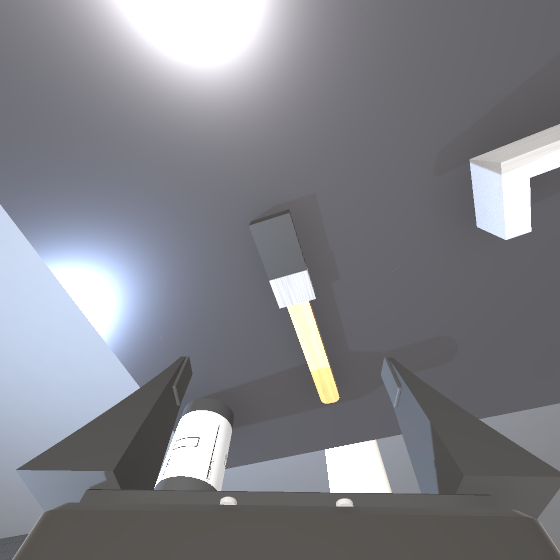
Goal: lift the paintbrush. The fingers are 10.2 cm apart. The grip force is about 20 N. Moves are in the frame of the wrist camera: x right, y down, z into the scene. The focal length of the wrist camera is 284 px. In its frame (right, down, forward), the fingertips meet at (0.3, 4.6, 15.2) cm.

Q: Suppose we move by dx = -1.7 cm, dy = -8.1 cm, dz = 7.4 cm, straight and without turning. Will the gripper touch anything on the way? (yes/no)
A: yes

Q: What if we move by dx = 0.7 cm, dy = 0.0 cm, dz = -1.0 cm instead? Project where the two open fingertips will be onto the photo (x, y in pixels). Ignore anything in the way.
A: (198, 370) and (403, 371)

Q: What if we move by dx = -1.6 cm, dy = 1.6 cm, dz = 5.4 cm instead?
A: (192, 365) and (333, 366)

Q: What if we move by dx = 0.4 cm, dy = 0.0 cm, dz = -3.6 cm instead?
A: (172, 390) and (423, 392)

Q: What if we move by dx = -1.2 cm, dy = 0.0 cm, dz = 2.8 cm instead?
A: (185, 351) and (347, 352)
